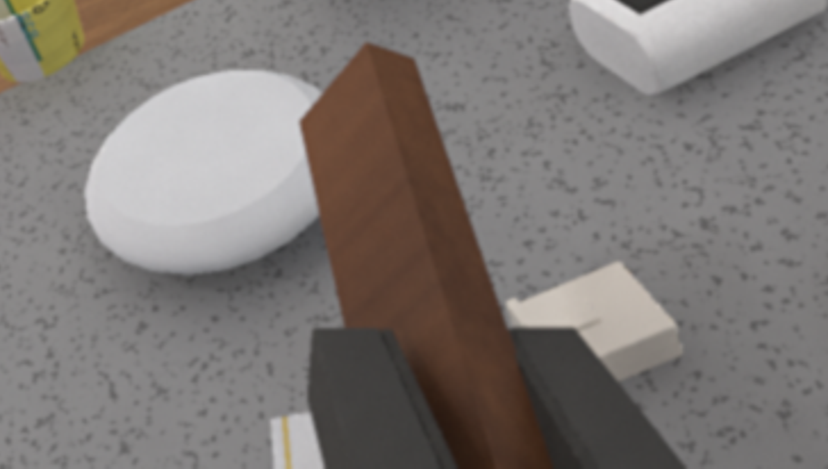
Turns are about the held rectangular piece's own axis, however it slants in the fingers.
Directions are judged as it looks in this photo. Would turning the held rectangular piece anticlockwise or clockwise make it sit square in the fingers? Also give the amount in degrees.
24 degrees anticlockwise

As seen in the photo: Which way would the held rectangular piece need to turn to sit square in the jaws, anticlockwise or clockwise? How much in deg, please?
24 degrees anticlockwise

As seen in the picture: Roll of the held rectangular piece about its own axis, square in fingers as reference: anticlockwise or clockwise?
clockwise

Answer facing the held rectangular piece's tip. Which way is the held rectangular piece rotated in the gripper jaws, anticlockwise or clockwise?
anticlockwise
